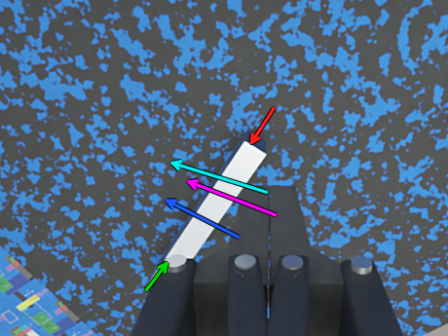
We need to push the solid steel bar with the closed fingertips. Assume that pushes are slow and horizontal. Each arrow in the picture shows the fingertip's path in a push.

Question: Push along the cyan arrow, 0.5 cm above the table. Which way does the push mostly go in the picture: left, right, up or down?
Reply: left

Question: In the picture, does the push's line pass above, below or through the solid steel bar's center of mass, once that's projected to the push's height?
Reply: Above it

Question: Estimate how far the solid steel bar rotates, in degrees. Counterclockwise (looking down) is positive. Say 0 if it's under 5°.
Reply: 46
